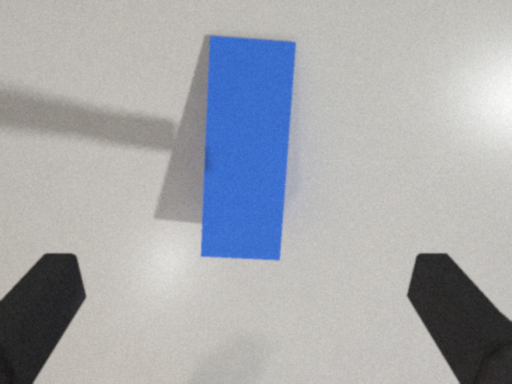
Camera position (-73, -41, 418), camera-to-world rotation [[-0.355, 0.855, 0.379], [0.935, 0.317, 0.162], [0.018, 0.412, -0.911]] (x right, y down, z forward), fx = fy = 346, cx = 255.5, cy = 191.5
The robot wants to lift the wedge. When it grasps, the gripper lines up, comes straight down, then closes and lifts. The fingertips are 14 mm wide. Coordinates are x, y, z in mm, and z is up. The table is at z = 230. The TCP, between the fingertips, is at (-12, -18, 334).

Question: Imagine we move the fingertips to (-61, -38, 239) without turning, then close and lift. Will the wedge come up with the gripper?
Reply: No.

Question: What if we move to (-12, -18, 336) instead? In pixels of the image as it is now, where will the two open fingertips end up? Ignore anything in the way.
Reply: (79, 281) and (413, 280)

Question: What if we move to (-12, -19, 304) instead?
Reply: (116, 224) and (375, 225)

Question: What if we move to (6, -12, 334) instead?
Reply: (91, 323) and (397, 322)

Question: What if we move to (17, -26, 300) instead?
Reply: (89, 271) and (325, 271)

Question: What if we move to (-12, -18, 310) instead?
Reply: (112, 233) and (382, 233)

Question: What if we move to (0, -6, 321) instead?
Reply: (128, 288) and (406, 288)
